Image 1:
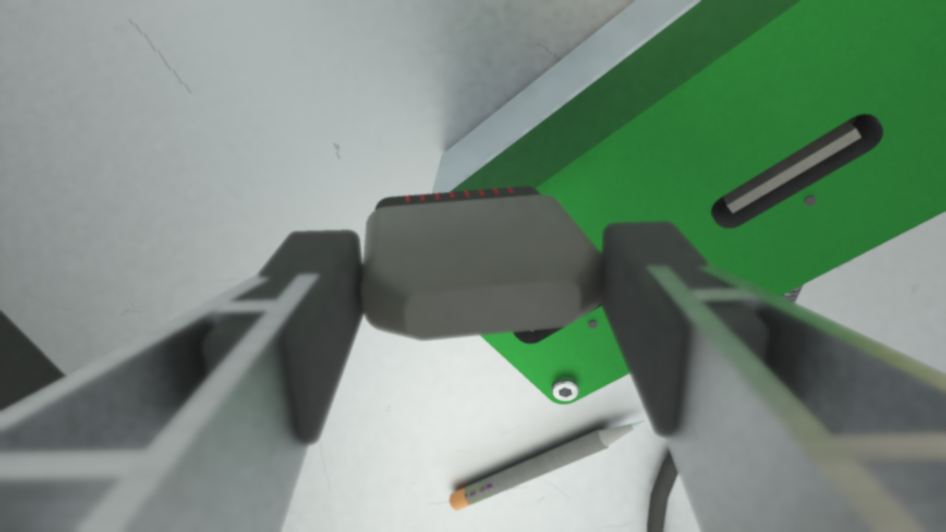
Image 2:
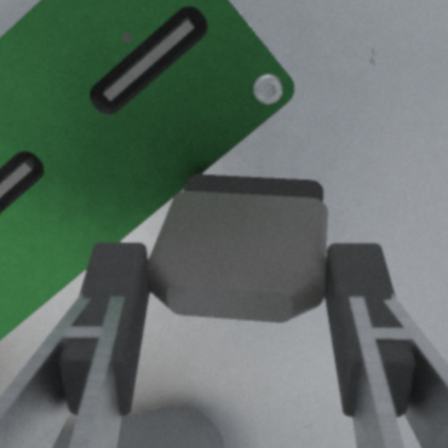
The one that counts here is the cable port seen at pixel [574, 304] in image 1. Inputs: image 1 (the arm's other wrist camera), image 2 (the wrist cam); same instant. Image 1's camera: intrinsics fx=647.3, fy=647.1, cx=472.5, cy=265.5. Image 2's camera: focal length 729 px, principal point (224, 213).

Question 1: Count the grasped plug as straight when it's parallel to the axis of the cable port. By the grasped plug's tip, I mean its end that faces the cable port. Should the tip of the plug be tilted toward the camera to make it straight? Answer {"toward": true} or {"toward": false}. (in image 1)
{"toward": true}

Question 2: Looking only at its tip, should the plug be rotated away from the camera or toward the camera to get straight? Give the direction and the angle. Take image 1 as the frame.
Toward the camera, 12°

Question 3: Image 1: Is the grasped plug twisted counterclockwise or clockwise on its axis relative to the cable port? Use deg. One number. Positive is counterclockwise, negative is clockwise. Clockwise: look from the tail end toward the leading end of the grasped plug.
-39

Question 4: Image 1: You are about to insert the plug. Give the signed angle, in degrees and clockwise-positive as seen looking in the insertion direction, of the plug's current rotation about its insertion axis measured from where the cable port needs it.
+39°

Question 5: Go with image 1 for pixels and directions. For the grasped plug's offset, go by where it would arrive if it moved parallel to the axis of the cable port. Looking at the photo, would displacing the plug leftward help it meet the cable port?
No

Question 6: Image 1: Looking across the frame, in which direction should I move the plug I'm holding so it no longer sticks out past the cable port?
To the right.

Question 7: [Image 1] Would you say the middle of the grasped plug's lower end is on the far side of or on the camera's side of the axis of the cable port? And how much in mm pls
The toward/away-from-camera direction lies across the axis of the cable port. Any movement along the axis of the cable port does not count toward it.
camera's side, 26.8 mm

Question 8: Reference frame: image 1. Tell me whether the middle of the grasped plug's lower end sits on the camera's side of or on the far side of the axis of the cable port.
camera's side
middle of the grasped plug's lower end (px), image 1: (459, 209)
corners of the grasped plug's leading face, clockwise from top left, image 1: (372, 197), (541, 184), (541, 221), (376, 234)
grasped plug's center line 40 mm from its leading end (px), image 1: (493, 309)
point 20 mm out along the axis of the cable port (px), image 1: (579, 371)
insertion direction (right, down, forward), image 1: [0.07, -0.57, 0.82]
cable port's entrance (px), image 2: (148, 61)
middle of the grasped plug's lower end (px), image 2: (254, 190)
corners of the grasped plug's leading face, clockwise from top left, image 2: (186, 172), (324, 179), (322, 207), (188, 200)
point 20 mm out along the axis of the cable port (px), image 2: (144, 76)
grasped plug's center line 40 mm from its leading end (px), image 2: (229, 304)
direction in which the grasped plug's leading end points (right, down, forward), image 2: [0.14, -0.52, 0.84]
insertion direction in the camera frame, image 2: [-0.06, -0.34, 0.94]
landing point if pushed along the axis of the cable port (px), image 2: (251, 179)
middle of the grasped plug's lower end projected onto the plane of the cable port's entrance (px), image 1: (462, 189)

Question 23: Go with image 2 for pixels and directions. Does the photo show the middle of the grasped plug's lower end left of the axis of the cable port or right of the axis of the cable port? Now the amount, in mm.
right, 22.5 mm

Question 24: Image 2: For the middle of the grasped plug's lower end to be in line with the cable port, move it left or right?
left
